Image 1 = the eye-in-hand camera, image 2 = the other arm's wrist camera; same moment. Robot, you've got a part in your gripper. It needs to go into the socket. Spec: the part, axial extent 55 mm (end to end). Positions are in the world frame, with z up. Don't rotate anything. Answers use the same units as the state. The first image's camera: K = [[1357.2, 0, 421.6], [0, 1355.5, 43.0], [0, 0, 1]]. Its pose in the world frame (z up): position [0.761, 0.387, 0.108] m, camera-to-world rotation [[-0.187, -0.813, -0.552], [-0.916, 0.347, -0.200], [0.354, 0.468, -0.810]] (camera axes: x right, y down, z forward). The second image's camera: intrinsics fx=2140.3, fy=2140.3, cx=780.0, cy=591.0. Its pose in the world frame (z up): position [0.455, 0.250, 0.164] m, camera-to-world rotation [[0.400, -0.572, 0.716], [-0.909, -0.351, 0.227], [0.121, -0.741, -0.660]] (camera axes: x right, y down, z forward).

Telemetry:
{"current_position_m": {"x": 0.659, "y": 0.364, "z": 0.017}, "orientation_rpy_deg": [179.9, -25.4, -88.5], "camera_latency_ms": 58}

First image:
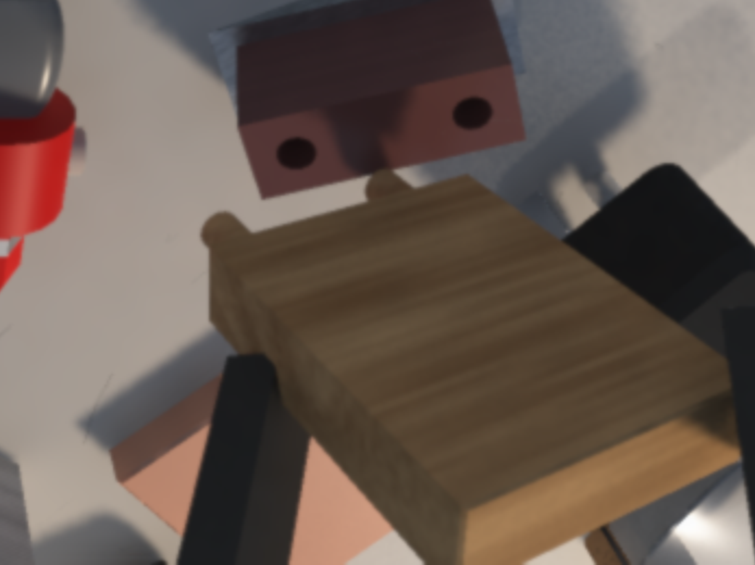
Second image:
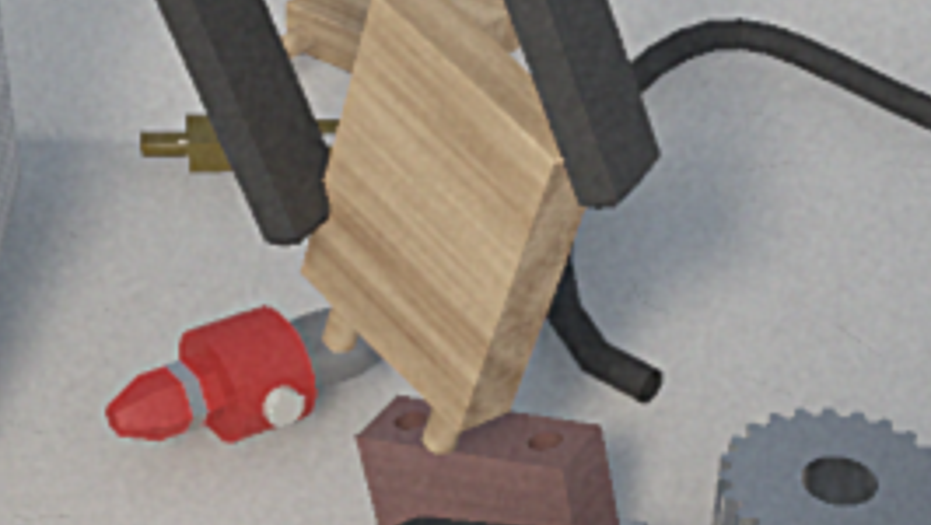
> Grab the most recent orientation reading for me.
[179.9, -25.4, -88.5]

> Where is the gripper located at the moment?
{"x": 0.659, "y": 0.364, "z": 0.017}
